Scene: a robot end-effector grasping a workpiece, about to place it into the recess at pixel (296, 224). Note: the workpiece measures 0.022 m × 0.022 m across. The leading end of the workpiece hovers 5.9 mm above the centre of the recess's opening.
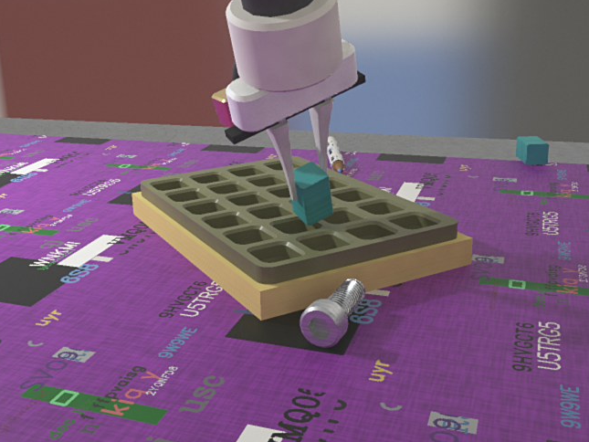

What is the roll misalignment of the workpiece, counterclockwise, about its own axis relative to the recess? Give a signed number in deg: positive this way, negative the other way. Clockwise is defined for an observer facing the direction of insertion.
0
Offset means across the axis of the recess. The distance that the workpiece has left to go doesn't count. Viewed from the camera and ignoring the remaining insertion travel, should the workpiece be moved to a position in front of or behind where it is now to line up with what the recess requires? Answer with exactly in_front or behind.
in_front
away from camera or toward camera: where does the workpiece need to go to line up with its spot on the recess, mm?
toward camera, 9.7 mm
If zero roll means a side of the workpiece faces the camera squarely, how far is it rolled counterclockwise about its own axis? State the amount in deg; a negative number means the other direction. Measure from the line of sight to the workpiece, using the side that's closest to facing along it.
+27
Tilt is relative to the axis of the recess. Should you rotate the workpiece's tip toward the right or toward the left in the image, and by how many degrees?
Toward the left, 6°
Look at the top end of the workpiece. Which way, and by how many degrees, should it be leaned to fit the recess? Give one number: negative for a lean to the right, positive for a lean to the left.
-6°
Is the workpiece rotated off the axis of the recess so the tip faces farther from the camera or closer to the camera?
farther
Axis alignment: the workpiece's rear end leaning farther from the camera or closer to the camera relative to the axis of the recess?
closer
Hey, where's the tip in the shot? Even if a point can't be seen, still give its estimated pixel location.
[313, 212]
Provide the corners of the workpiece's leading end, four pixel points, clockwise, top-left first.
[292, 211], [317, 198], [333, 213], [308, 226]
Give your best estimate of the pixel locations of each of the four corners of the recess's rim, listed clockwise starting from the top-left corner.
[269, 222], [302, 216], [322, 226], [288, 234]
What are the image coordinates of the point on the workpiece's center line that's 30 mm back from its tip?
[308, 179]
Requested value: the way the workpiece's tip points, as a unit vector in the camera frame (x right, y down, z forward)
[0.18, 0.76, 0.63]
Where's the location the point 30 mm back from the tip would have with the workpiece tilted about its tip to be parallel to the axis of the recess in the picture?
[312, 171]
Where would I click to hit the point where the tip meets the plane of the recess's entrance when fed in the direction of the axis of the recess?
[313, 219]
